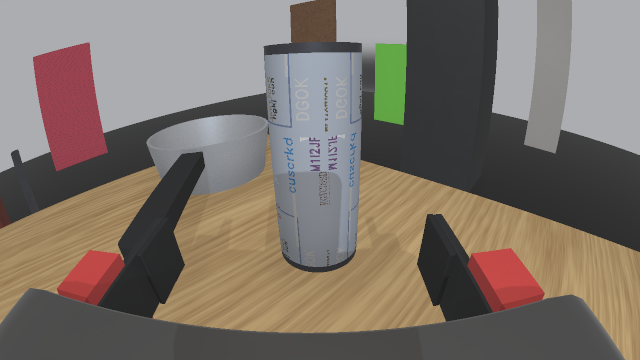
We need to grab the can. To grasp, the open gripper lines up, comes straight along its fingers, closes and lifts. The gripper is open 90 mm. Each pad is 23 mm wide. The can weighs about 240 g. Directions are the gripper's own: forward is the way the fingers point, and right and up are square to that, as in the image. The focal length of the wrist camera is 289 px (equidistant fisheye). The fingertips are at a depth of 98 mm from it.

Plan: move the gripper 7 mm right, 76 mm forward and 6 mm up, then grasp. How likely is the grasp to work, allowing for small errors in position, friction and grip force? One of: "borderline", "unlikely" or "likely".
borderline

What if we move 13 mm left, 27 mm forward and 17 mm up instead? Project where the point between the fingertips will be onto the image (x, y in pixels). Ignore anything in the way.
(266, 169)

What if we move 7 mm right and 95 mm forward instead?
(316, 151)

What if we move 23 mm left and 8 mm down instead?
(234, 260)

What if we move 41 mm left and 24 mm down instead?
(201, 287)
